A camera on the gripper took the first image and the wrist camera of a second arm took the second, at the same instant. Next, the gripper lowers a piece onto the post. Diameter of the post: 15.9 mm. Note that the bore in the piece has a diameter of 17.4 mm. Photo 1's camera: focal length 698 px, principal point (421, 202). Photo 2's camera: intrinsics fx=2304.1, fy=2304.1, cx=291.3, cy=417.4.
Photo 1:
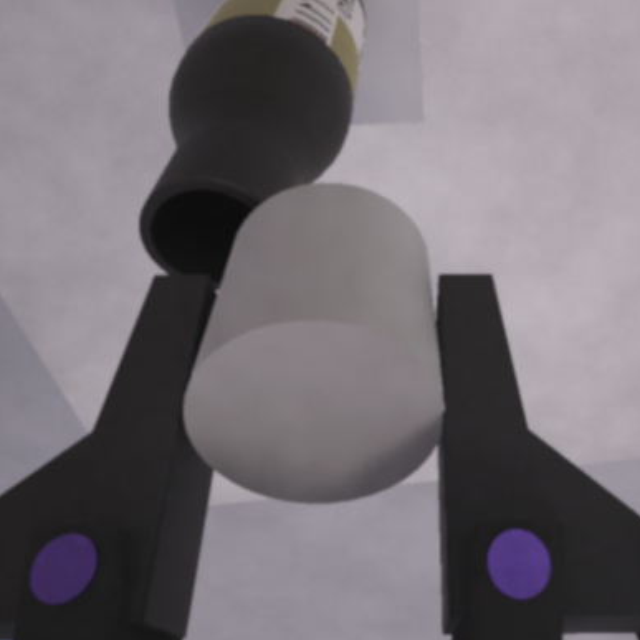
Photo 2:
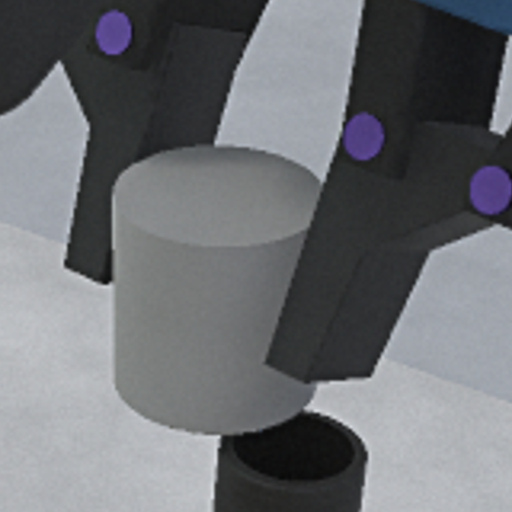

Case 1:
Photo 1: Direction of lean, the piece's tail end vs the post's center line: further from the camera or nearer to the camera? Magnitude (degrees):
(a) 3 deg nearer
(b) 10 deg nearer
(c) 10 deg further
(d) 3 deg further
a
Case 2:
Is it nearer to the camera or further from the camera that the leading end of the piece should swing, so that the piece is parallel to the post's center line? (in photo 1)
Nearer
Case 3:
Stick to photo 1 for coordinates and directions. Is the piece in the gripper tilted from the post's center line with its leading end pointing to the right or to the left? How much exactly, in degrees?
Left, 1 deg
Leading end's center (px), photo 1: (331, 266)
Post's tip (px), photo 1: (209, 238)
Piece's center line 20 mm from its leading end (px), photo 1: (318, 395)
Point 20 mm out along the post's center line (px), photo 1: (156, 370)
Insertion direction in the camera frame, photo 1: [-0.02, -0.55, 0.84]
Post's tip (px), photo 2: (293, 447)
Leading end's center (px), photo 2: (215, 379)
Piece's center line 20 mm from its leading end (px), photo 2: (219, 218)
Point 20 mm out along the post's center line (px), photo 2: (312, 282)
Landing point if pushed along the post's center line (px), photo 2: (215, 385)
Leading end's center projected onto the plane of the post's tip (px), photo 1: (332, 262)
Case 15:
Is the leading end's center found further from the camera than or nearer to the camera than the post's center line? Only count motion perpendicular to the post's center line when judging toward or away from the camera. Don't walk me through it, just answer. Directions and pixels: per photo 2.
Further
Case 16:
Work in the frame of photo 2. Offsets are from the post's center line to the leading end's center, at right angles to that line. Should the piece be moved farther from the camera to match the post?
No
